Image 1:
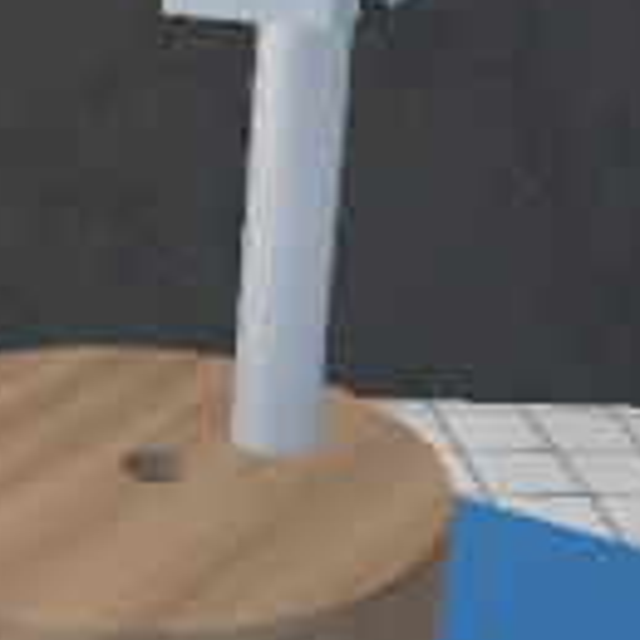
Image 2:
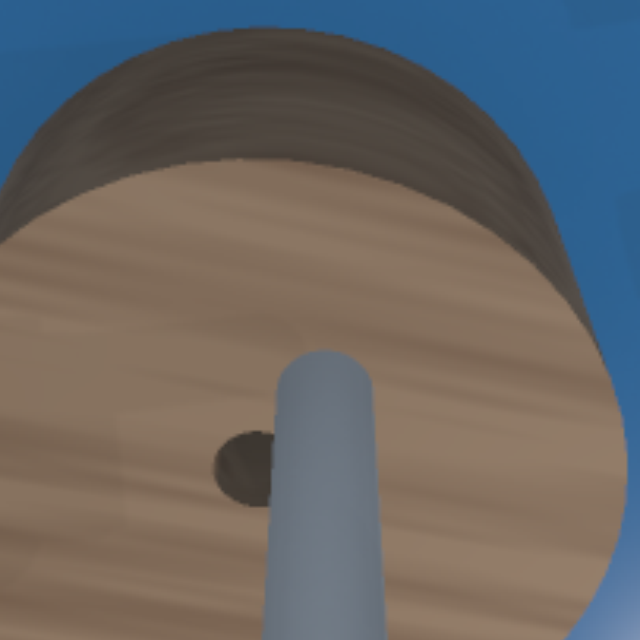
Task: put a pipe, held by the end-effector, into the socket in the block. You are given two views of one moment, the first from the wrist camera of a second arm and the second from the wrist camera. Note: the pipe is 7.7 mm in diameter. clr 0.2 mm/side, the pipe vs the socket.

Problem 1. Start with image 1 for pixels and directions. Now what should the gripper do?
Shift the pipe 10 mm left and 9 mm away from the camera. Then push it straight in.
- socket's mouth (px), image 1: (161, 466)
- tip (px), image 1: (273, 439)
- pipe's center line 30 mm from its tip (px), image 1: (298, 111)
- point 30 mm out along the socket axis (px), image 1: (176, 166)
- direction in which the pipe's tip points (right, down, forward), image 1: [-0.05, 0.89, 0.46]
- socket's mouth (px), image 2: (258, 469)
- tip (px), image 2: (324, 393)
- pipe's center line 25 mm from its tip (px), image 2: (324, 591)
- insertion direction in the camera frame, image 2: [0.00, -0.56, 0.83]
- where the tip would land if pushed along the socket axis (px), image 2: (324, 347)
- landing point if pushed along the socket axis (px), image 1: (266, 513)
